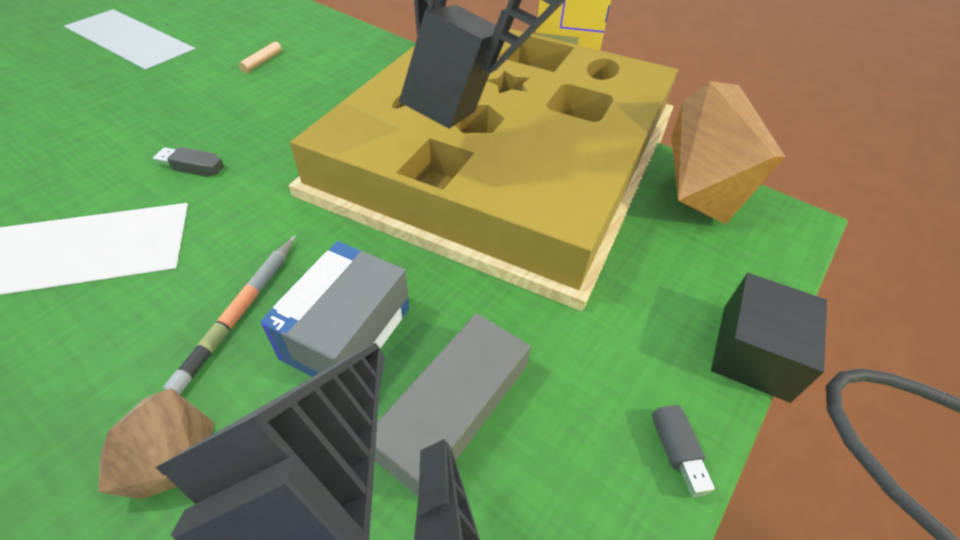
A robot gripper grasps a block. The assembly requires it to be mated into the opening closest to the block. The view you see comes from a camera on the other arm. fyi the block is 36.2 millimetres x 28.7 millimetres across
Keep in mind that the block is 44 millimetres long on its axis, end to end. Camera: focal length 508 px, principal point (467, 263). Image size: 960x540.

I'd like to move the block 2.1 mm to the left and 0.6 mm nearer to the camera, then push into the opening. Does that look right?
No. Tilt the block's tail end 19 deg to the left and 9 deg nearer to the camera, pivoting on its leading end. Turn it 3 deg clockwise, as seen from its tail end. Then make that move, and push it straight in.
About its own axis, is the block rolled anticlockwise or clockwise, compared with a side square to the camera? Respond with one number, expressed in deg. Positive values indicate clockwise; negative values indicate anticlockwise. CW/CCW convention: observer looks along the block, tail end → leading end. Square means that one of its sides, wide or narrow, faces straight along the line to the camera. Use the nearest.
18
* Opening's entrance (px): (436, 162)
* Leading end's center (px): (438, 107)
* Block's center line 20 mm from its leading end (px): (451, 69)
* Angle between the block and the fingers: 0 deg
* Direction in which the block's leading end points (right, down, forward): [-0.35, 0.73, 0.58]
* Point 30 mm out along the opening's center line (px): (434, 115)
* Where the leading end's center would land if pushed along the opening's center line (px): (439, 161)
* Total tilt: 21 deg
